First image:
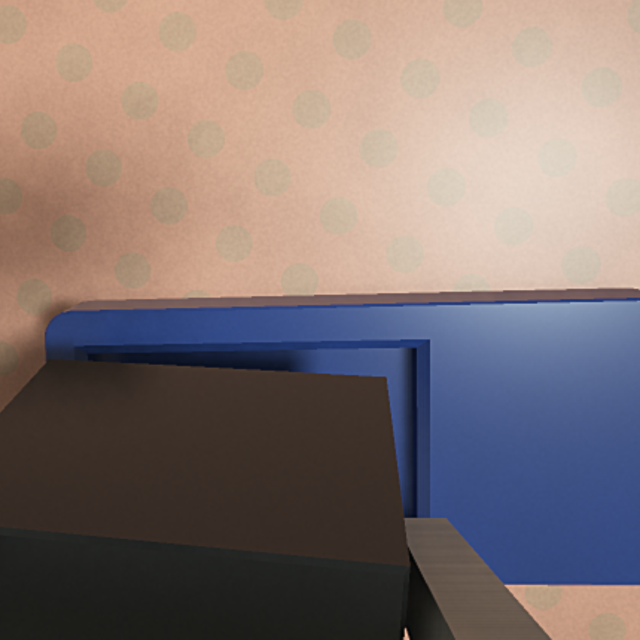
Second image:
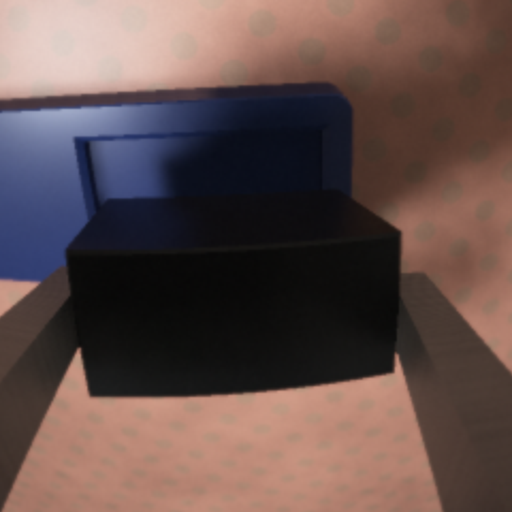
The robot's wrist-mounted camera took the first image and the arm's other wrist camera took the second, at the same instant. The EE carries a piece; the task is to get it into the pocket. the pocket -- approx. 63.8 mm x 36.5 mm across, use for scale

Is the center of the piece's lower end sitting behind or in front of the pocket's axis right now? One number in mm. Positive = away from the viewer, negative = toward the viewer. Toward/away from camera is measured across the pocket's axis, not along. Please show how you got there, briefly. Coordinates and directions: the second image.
The second image: leading end at [226, 250], pocket at [205, 203]
The first image: leading end at [214, 441], pocket at [251, 445]
Let g be the gap along the axis, d the offset away from the second image's camera, and s the offset to the right in the second image
s ≈ 6.7 mm
In the second image it looks 10.9 mm out along the axis: 0.45 g + 0.89 d - 0.05 s = 10.9
In the first image it looks -0.1 mm out along the axis: 0.35 g - 0.94 d - 0.05 s = -0.1
Solving: g = 14.7 mm, d = 5.2 mm
=> +5.2
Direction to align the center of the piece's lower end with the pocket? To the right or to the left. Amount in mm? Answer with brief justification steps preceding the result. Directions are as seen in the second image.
Leading end at [226, 250], pocket at [205, 203]
Gap along the axis ≈ 14.6 mm
Pushed straight in, it lands at [227, 222]
Its miss has a component of 24.6 px to the right
Scale that way ≈ 3.7 px/mm
Offset = 24.6 / 3.7 = 6.6 mm
=> 6.6 mm left
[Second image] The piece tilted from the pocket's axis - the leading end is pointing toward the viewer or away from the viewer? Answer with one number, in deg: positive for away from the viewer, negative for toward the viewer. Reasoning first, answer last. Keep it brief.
If it were straight, the piece would be seen about 32° from end-on
It's seen about 19° from end-on
Its tail end leans 32 - 19 = 13° toward the viewer, so its leading end points away from the viewer
=> +13
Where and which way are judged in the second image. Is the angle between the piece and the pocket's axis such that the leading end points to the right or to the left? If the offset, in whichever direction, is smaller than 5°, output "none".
none
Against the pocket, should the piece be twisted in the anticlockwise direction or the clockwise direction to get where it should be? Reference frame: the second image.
anticlockwise
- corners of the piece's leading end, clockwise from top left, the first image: [54, 360], [382, 378], [373, 521], [70, 494]
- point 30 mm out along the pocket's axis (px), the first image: [244, 518]
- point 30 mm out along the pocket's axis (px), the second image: [195, 264]
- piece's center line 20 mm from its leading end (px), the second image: [232, 280]
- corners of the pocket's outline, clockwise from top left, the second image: [81, 143], [323, 132], [323, 253], [103, 261]
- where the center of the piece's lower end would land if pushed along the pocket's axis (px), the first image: [221, 414]
